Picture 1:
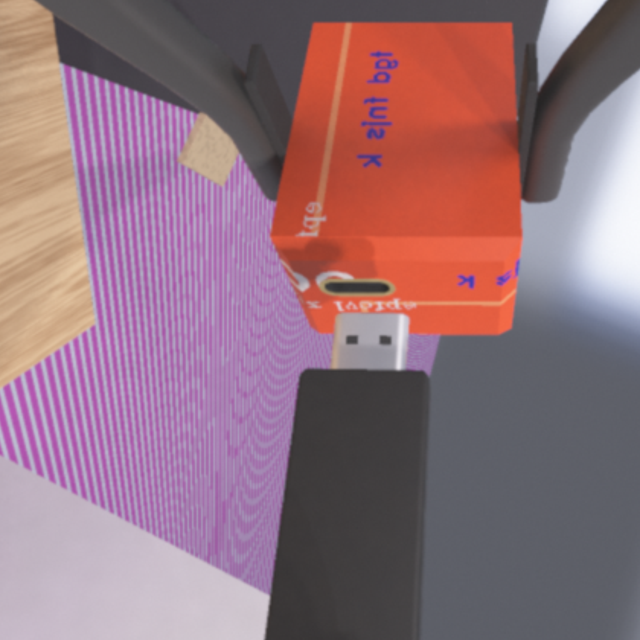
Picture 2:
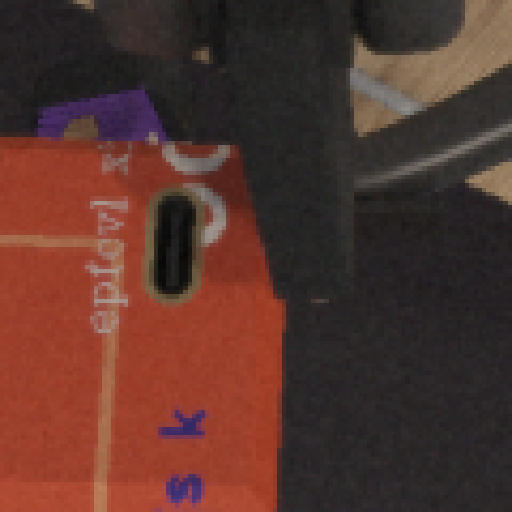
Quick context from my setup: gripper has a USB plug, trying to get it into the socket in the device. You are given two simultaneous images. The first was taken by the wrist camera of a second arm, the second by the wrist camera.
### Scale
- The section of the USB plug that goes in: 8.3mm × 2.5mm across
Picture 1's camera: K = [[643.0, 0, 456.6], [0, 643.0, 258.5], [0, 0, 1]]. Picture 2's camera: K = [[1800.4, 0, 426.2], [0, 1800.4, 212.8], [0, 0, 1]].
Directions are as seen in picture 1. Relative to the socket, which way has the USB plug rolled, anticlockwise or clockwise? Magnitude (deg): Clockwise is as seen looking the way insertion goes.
0°

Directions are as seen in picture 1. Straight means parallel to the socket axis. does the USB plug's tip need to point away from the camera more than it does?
yes

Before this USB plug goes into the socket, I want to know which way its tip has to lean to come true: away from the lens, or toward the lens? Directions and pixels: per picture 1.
Away from the lens

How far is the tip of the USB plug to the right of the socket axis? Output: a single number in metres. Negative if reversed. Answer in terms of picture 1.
0.0022

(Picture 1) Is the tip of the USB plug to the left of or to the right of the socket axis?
Right

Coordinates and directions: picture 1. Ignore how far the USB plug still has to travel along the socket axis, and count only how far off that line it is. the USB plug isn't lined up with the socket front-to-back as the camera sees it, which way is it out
forward, toward the camera

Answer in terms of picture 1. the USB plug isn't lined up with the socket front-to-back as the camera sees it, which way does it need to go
back, away from the camera

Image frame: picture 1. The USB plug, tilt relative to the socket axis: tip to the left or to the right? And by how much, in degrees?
1° left
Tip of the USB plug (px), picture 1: (372, 315)
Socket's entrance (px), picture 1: (357, 287)
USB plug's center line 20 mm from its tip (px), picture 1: (356, 503)
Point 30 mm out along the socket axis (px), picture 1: (331, 518)
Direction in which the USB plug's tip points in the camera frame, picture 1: [0.02, -0.90, 0.45]
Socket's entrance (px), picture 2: (173, 244)
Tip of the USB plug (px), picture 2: (321, 252)
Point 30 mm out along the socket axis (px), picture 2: (160, 70)
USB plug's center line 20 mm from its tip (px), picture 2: (302, 133)
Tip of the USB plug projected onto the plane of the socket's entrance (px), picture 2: (316, 301)
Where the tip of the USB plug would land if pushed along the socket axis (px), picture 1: (379, 239)
